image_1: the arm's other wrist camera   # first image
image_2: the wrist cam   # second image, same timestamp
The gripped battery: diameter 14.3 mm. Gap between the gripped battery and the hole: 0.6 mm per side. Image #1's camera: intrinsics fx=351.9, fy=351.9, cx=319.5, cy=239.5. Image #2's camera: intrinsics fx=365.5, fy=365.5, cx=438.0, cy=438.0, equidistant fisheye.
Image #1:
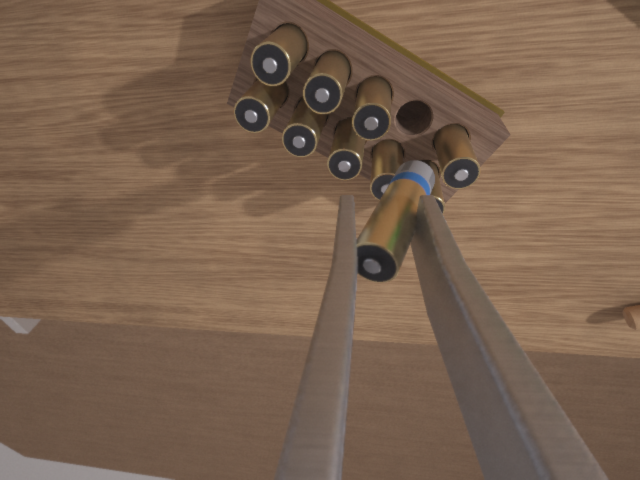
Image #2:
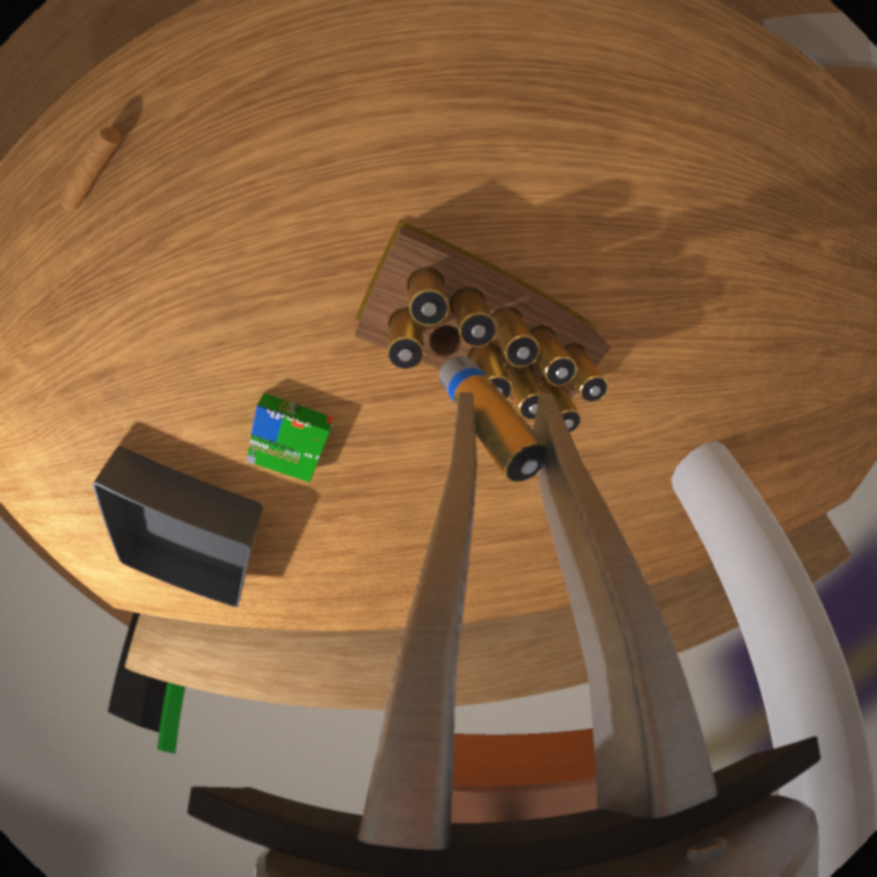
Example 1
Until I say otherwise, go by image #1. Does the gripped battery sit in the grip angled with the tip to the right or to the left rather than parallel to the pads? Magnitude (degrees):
22 degrees right
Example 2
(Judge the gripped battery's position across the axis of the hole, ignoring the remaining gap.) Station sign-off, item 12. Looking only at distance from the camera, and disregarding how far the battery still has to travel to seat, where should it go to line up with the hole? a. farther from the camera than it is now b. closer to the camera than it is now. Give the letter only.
b
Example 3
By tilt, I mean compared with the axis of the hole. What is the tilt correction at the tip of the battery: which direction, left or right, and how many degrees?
Left, 15°
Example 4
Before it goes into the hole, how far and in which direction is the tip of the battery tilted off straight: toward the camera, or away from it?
5° away from the camera
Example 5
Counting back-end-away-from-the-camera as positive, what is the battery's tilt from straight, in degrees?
-5 degrees
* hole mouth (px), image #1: [413, 118]
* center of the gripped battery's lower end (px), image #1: [415, 177]
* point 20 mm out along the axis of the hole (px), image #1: [416, 138]
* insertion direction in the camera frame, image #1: [0.15, -0.64, 0.75]
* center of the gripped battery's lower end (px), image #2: [457, 372]
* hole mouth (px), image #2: [446, 341]
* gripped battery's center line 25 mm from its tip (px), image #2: [487, 411]
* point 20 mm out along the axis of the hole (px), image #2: [450, 361]
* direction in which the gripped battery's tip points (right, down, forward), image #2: [-0.34, -0.61, 0.71]
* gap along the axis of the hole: 40 mm
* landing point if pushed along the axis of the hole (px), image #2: [447, 328]
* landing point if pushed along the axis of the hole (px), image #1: [410, 132]
